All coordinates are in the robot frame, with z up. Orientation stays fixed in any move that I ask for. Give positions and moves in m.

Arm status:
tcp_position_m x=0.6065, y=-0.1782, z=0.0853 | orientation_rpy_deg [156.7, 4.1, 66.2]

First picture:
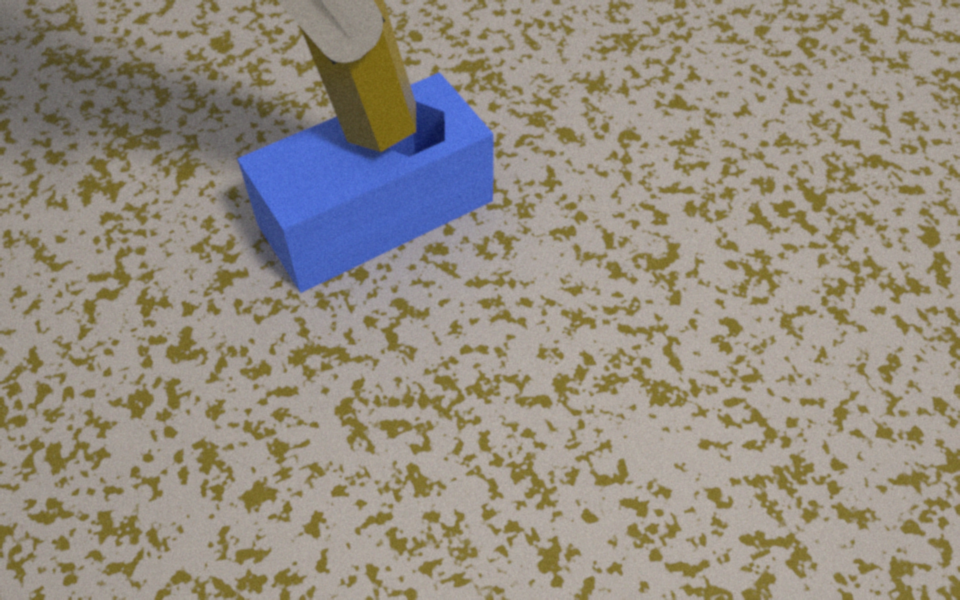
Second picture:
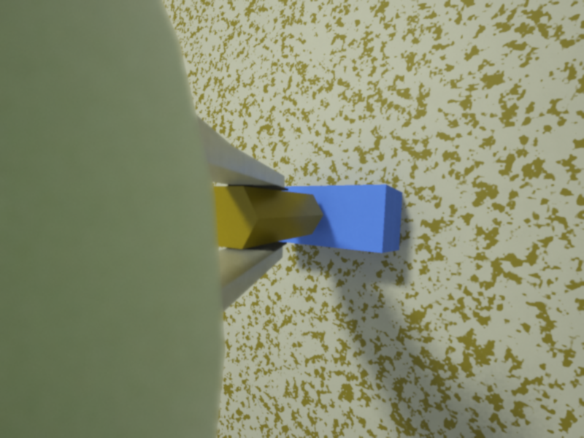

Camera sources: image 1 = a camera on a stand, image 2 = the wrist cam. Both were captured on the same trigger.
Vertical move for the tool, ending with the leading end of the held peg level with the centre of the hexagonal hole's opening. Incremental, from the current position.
x=0.0000, y=0.0000, z=-0.0078

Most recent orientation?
[156.7, 4.1, 66.2]

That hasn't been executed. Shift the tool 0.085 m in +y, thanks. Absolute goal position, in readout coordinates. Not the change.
x=0.6065, y=-0.0932, z=0.0853
